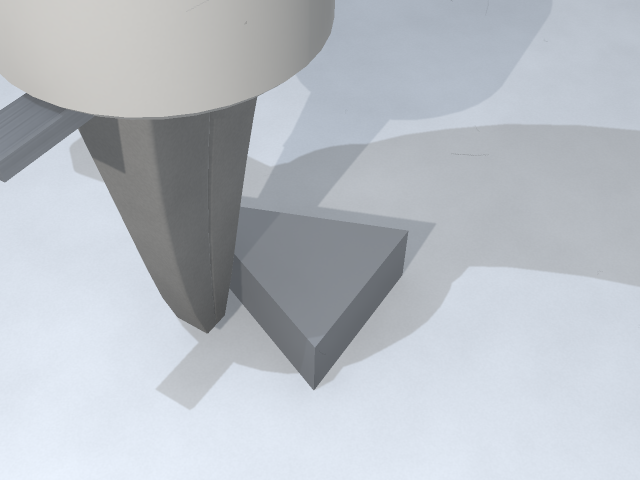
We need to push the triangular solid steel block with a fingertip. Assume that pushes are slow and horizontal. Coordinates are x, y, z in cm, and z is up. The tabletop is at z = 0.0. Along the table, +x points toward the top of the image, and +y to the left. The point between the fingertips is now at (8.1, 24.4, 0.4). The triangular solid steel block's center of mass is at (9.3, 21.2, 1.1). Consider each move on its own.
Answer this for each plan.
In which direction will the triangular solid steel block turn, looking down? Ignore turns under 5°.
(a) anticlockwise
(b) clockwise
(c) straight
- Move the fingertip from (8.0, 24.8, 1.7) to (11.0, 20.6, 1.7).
b
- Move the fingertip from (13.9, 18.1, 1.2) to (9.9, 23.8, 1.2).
a
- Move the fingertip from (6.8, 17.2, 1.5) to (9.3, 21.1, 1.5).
c
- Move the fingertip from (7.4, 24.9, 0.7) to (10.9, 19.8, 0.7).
b
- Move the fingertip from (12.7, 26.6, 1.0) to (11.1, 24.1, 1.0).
c
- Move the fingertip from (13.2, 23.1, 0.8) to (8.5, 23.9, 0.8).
a
